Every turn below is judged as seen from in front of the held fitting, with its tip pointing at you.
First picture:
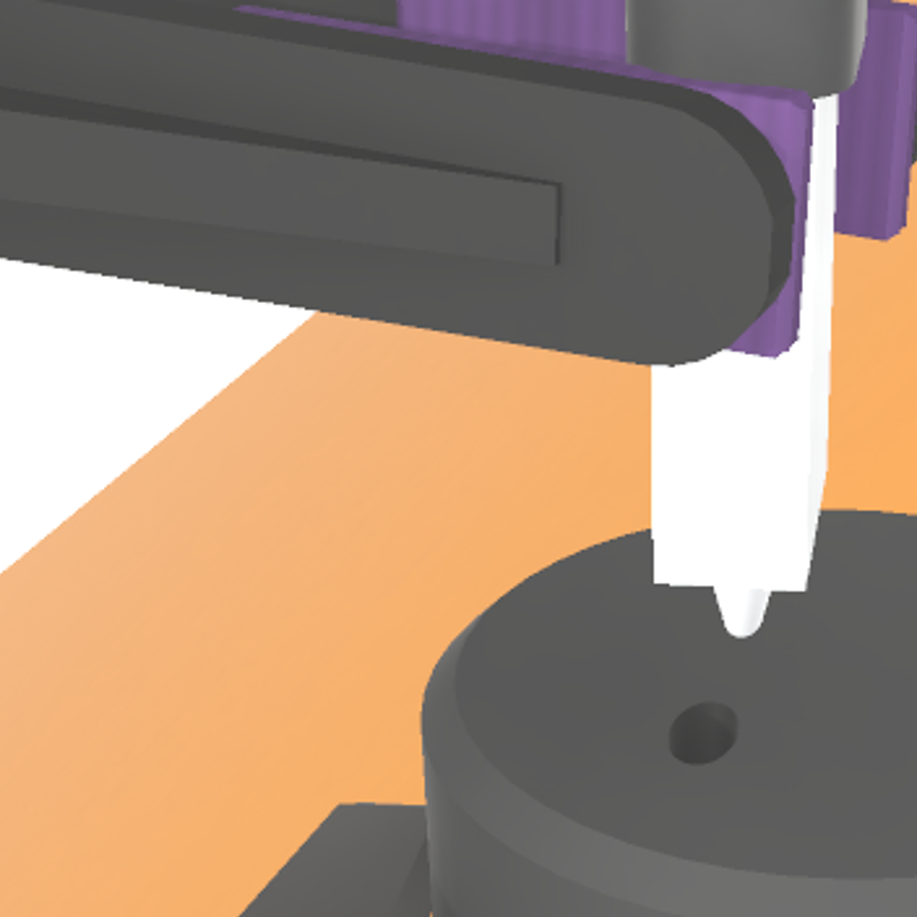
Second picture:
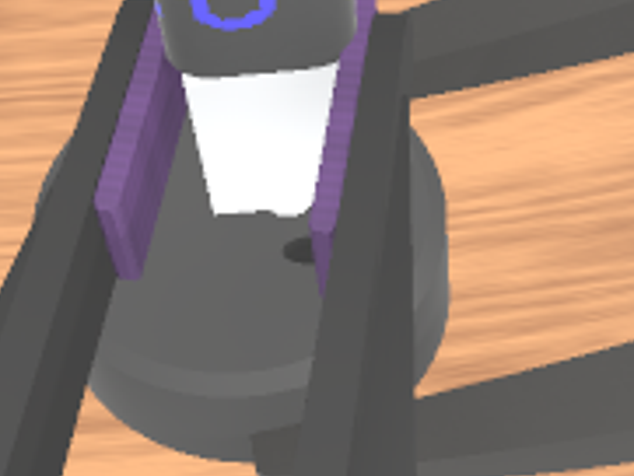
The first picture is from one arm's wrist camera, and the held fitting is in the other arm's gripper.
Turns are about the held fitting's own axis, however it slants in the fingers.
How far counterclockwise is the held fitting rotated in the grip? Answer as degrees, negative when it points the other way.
-13.1
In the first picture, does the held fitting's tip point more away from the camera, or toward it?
away
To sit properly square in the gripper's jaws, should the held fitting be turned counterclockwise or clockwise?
counterclockwise
